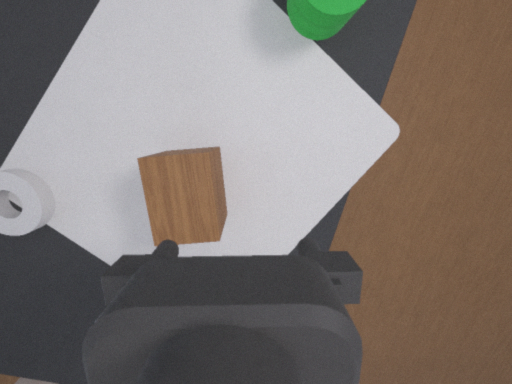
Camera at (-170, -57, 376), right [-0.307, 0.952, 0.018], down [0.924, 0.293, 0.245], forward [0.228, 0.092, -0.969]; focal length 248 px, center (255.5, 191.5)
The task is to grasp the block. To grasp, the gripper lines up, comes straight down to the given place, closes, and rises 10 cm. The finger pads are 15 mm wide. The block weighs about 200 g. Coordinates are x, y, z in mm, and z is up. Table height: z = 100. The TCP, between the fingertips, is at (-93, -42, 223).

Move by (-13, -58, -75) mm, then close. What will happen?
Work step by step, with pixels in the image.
Open fingertips: (144, 182) and (229, 181)
Their height above the table: 48 mm
Way in: clear.
The fingers overlap it by 25 mm from their tips.
Width at the pads: 58 mm
Once gripped, the pads press on it head-on.
Weight: about 200 g
Center of mass: (190, 191), 12 mm horizontally from the middle of where it's gripped
The pads can hold that.
Answer: It's held firmly, and lifts cleanly.
